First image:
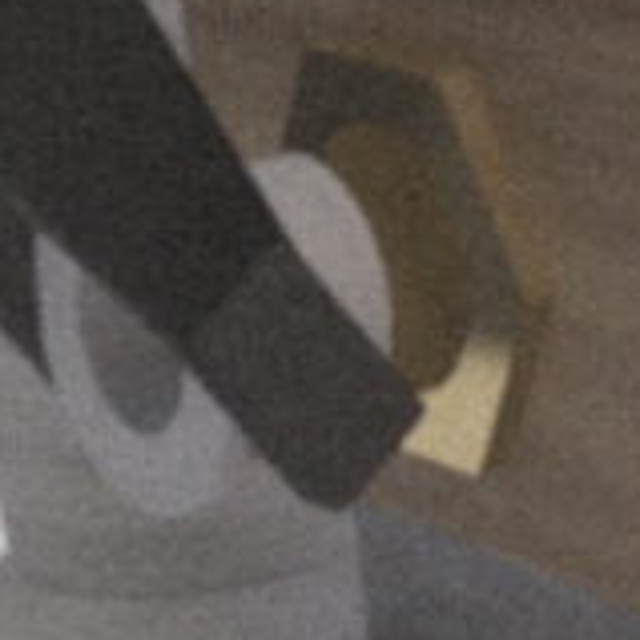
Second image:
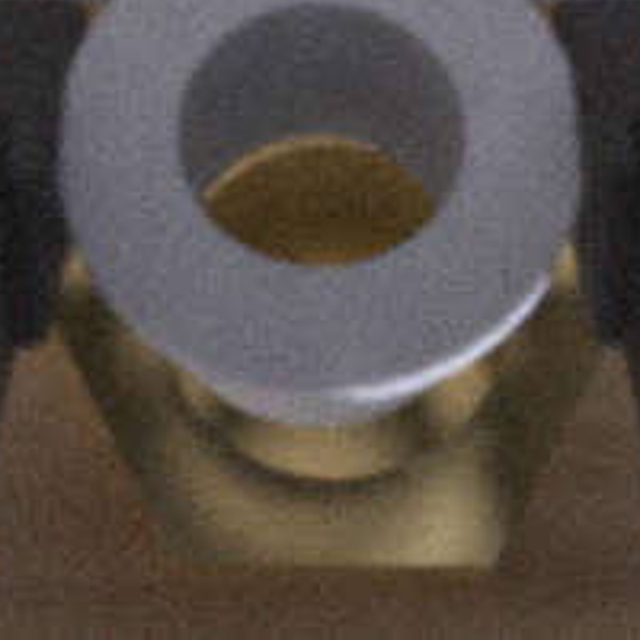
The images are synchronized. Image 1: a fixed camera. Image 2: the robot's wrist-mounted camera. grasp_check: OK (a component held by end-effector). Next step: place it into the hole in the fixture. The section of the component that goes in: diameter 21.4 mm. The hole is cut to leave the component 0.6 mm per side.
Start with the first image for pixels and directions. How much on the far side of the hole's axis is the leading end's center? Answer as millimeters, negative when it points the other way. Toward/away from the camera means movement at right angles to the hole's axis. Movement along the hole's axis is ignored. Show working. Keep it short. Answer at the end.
The first image: leading end at (315, 285), hole at (389, 258)
The second image: leading end at (318, 252), hole at (334, 302)
Let g be the gap along the axis, d the offset away from the first image's camera, and s the offset downward in the first image
s ≈ 0.3 mm
In the first image it looks 6.3 mm out along the axis: 0.85 g + 0.52 d = 6.3
In the second image it looks -1.0 mm across the axis (right is positive): 0.94 d - 0.35 s = -1.0
Solving: g = 8.0 mm, d = -1.0 mm
So: -1.0
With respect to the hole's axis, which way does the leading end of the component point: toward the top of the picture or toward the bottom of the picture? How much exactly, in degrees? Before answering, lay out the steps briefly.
Leading end at (315, 285)
10 mm back along its center line: (208, 314)
If it were straight, that would be at (209, 317)
The difference has a component of 2.9 px toward the top of the picture
At about 12.77 px/mm, that's 2.9 / 12.77 = 0.2 mm
Its back end leans asin(0.2 / 10) = 1° that way, so its leading end points toward the bottom of the picture
So: down, 1 degree
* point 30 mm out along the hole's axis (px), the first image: (69, 355)
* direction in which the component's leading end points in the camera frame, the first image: [0.79, -0.17, 0.59]
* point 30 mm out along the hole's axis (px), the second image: (337, 79)
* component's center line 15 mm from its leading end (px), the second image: (320, 146)
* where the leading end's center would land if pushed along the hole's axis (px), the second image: (318, 302)
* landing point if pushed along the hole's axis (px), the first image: (396, 260)
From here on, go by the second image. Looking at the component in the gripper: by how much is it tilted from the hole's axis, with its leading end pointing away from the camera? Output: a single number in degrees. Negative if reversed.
1
